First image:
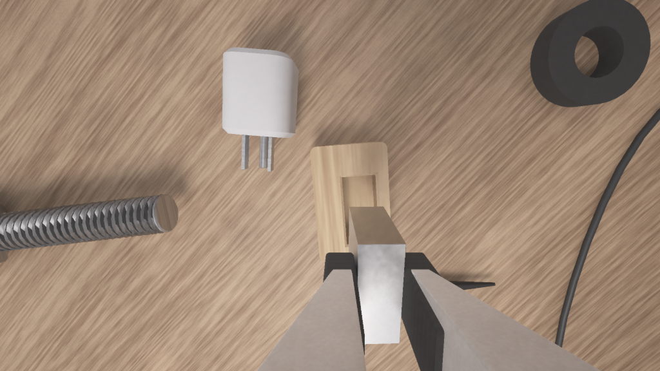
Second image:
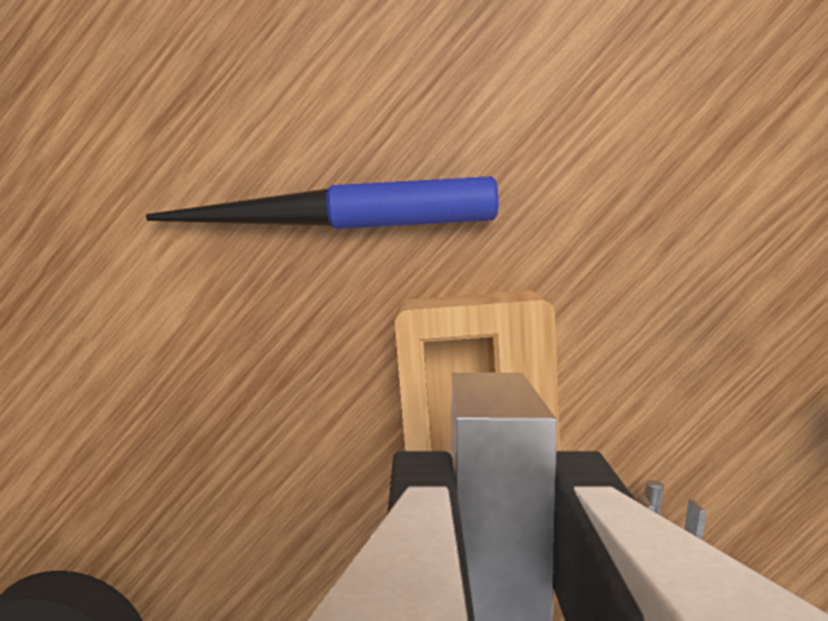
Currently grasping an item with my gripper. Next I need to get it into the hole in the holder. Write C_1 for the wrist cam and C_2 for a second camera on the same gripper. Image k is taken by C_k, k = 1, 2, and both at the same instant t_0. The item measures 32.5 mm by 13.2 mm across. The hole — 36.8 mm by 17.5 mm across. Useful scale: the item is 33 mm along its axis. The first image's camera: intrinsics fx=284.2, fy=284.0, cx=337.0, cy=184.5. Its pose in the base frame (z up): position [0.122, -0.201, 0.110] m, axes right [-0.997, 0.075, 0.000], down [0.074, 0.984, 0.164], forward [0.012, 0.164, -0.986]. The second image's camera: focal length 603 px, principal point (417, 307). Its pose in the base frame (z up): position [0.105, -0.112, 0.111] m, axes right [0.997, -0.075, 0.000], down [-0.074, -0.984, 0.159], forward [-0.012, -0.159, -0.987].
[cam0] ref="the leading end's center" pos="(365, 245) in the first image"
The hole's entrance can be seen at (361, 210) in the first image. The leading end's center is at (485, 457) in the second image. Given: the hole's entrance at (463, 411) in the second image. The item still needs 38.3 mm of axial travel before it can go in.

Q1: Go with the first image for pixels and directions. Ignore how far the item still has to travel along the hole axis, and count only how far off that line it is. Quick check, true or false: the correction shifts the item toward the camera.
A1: True
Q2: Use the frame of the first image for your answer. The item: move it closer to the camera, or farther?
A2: Closer
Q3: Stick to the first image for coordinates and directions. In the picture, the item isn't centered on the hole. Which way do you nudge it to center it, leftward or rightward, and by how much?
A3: Rightward, 2.5 mm
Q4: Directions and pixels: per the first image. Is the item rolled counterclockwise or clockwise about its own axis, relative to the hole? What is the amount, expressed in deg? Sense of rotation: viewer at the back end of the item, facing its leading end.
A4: Clockwise, 4.3°
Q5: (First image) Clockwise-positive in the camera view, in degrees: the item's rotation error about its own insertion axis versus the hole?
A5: 4.3°
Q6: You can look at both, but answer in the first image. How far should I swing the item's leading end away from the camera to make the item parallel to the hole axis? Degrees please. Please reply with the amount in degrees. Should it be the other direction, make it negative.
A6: +4.9
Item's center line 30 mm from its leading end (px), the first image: (378, 291)
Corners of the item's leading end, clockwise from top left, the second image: (451, 372), (522, 372), (519, 541), (450, 540)
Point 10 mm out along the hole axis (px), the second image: (466, 425)
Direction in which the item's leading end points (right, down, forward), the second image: [0.03, -0.08, 1.00]
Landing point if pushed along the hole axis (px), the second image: (468, 395)
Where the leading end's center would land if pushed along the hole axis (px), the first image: (358, 218)
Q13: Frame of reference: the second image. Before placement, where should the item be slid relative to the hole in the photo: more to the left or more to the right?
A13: It should be slid more to the left.
